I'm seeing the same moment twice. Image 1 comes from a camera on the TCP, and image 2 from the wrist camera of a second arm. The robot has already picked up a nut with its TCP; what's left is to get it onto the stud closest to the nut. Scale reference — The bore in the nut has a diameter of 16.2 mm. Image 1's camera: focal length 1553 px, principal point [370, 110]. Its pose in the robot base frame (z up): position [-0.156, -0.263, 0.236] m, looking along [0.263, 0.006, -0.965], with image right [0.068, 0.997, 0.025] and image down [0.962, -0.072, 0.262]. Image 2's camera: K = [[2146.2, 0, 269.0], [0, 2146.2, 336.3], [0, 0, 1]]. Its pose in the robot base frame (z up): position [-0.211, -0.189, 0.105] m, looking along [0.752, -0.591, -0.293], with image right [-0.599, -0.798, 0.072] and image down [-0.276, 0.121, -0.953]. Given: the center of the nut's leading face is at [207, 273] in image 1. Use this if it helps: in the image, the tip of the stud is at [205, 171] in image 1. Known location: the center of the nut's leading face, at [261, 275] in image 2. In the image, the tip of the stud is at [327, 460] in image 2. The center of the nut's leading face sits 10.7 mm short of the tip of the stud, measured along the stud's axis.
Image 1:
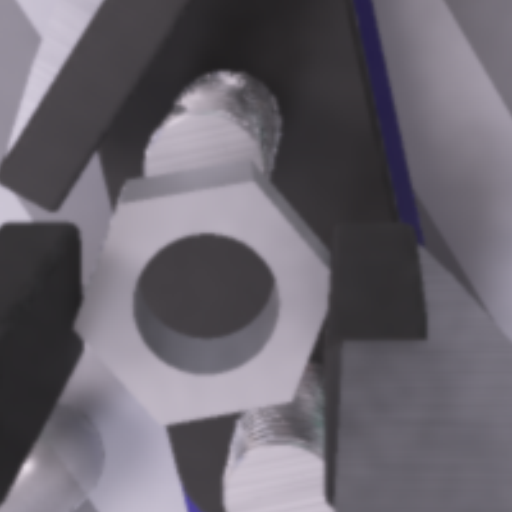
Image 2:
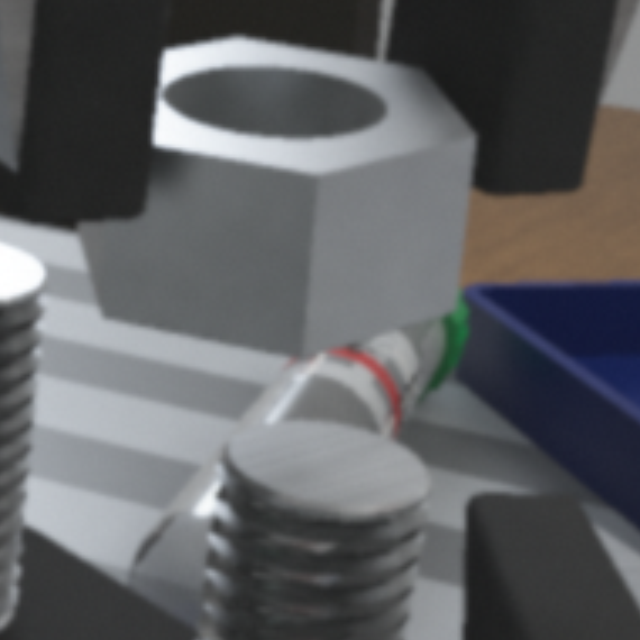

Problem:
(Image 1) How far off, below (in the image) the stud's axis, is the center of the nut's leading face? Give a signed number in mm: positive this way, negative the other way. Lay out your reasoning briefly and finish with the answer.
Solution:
Leading end at [207, 273], stud at [205, 171]
Gap along the axis ≈ 10.7 mm
Pushed straight on, it lands at [215, 249]
Its miss has a component of 77.3 px toward the bottom of the picture
Scale that way ≈ 7.75 px/mm
Offset = 77.3 / 7.75 = 10.0 mm
So: 10.0

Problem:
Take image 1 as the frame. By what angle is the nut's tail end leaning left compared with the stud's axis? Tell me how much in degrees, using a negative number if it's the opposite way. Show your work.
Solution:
Leading end at [207, 273]
10 mm back along its center line: [206, 295]
If it were straight, that would be at [198, 298]
The difference has a component of 8.2 px right
At about 8.86 px/mm, that's 8.2 / 8.86 = 0.9 mm
Its tail end leans asin(0.9 / 10) = 5° that way, so its leading end points left
So: -5

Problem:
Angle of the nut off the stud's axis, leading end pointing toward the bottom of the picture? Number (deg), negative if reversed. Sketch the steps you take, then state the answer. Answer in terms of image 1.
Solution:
Leading end at [207, 273]
10 mm back along its center line: [206, 295]
If it were straight, that would be at [198, 298]
The difference has a component of 2.2 px toward the top of the picture
At about 8.53 px/mm, that's 2.2 / 8.53 = 0.3 mm
Its tail end leans asin(0.3 / 10) = 2° that way, so its leading end points toward the bottom of the picture
So: 2

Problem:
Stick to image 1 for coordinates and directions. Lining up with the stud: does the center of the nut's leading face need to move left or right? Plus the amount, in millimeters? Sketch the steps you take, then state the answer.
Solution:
Leading end at [207, 273], stud at [205, 171]
Gap along the axis ≈ 10.7 mm
Pushed straight on, it lands at [215, 249]
Its miss has a component of 8.7 px right
Scale that way ≈ 7.97 px/mm
Offset = 8.7 / 7.97 = 1.1 mm
So: 1.1 mm left

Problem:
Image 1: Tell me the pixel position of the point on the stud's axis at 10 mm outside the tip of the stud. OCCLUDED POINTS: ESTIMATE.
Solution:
[197, 190]

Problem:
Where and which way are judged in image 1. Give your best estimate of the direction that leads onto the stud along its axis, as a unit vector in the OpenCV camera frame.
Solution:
[-0.01, -0.18, 0.98]

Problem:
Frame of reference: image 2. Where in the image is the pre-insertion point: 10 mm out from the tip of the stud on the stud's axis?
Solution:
[348, 332]

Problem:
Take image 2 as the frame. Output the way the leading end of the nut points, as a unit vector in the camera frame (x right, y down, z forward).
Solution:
[-0.07, 0.91, 0.42]

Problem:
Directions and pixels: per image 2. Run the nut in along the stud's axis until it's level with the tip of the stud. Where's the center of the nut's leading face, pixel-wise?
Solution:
[243, 408]

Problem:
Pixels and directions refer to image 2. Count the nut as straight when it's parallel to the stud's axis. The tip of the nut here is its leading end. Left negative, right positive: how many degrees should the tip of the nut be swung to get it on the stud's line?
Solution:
-3°

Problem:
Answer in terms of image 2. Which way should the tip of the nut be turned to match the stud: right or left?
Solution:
Left
